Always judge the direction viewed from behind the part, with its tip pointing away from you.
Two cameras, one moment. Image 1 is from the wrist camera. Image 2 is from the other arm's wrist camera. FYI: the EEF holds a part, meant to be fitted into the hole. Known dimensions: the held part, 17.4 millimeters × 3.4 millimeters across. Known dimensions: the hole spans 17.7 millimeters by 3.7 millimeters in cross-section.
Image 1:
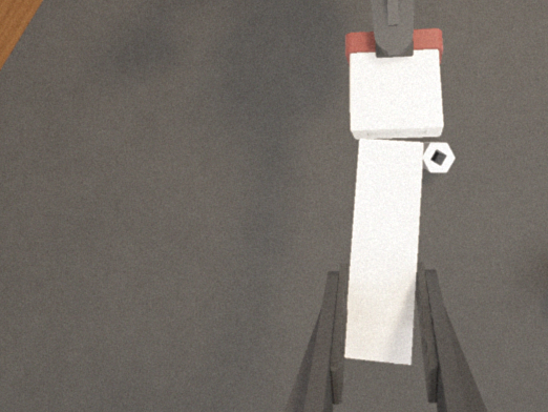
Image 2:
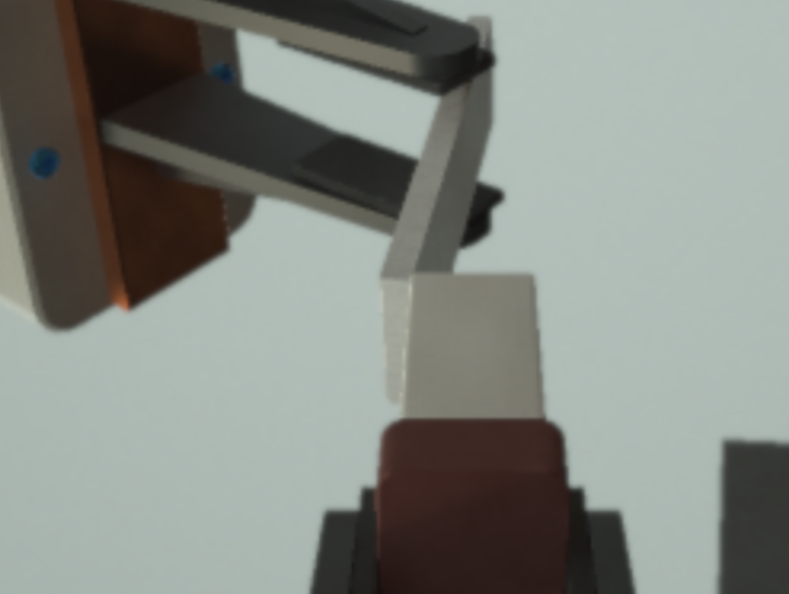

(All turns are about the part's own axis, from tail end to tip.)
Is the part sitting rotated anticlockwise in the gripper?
Yes
